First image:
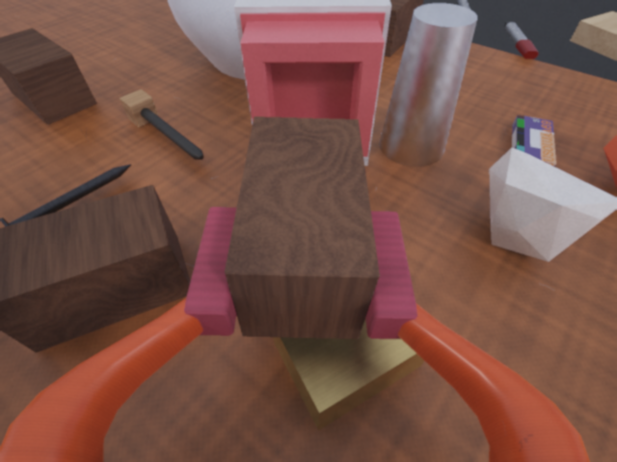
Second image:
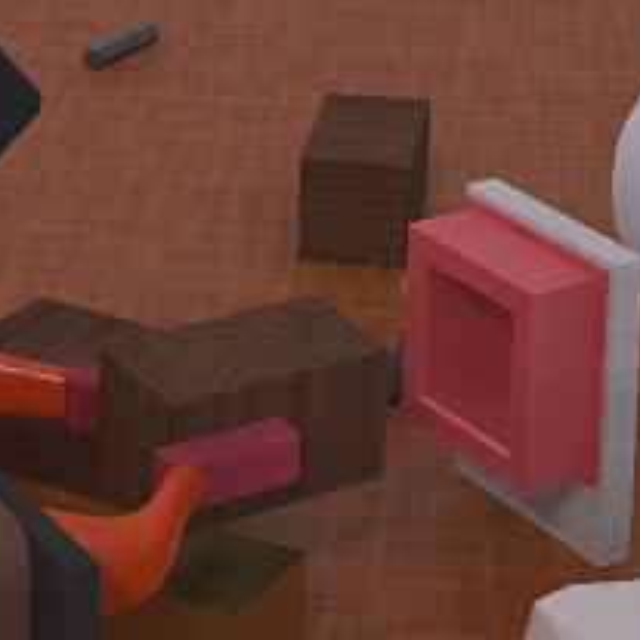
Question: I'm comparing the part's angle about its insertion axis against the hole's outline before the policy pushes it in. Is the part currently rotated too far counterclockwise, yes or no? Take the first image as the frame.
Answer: No.
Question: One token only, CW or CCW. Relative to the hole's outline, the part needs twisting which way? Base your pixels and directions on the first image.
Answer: CCW
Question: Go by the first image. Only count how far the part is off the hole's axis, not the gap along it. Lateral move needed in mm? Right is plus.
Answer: 2.0 mm
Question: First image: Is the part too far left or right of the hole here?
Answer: left
